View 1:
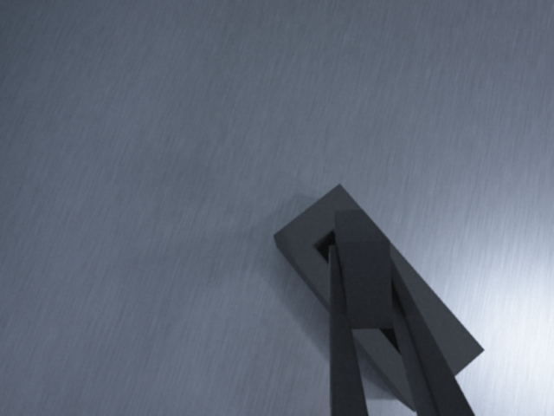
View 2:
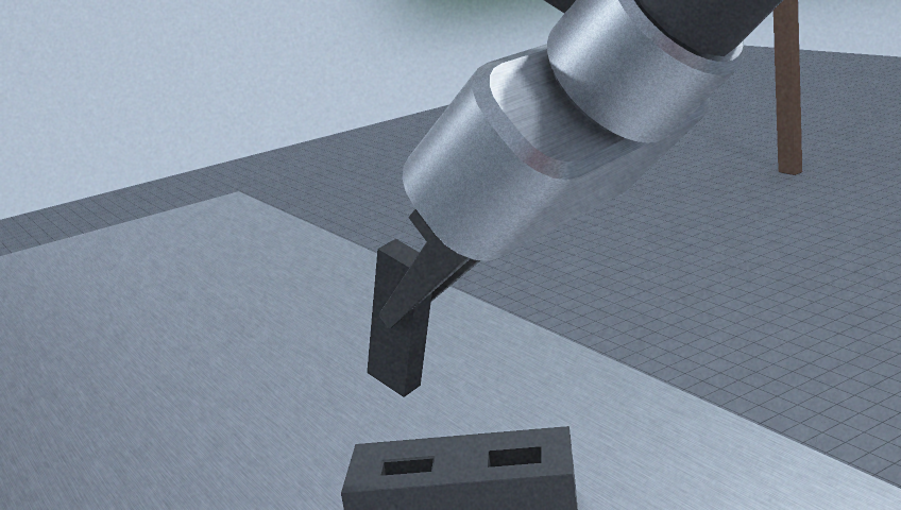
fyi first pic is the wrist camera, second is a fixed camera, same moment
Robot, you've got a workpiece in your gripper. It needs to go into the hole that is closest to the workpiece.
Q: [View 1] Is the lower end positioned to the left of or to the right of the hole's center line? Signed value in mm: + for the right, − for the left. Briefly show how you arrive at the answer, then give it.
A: Lower end at (349, 237), hole at (338, 255)
Gap along the axis ≈ 47.0 mm
Pushed straight in, it lands at (340, 254)
Its miss has a component of 2.1 px to the right
Scale that way ≈ 1.9 px/mm
Offset = 2.1 / 1.9 = 1.1 mm
=> 1.1

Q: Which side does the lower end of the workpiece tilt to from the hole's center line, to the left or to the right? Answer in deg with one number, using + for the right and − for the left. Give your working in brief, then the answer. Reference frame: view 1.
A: Lower end at (349, 237)
50 mm back along its center line: (360, 264)
If it were straight, that would be at (366, 208)
The difference has a component of 7.4 px to the left
At about 3.15 px/mm, that's 7.4 / 3.15 = 2.3 mm
Its tail end leans asin(2.3 / 50) = 3° that way, so its lower end points to the right
=> 3

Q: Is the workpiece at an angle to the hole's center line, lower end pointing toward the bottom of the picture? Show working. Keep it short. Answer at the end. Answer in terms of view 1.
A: Lower end at (349, 237)
50 mm back along its center line: (360, 264)
If it were straight, that would be at (366, 208)
The difference has a component of 54.4 px toward the bottom of the picture
At about 3.08 px/mm, that's 54.4 / 3.08 = 17.7 mm
Its tail end leans asin(17.7 / 50) = 21° that way, so its lower end points toward the top of the picture
=> No

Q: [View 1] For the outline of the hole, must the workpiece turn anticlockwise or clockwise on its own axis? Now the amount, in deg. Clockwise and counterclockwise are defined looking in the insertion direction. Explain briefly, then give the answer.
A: Across its lower end, its midline runs from (335, 238) to (363, 237)
Matched to the hole, that would run from (338, 246) to (360, 229)
So it's rolled about 36° clockwise
=> Anticlockwise, 36 degrees
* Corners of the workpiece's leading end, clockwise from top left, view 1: (334, 210), (362, 209), (365, 264), (336, 265)
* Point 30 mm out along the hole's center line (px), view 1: (343, 245)
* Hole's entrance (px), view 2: (406, 465)
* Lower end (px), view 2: (393, 379)
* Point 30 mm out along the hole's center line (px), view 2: (398, 411)
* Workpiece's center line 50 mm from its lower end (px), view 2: (402, 297)
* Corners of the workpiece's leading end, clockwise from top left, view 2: (366, 372), (383, 361), (420, 385), (403, 397)
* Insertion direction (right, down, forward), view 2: [0.13, 0.94, 0.33]
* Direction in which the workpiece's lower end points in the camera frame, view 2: [-0.11, 0.81, 0.57]
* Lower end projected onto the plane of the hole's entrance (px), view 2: (407, 464)
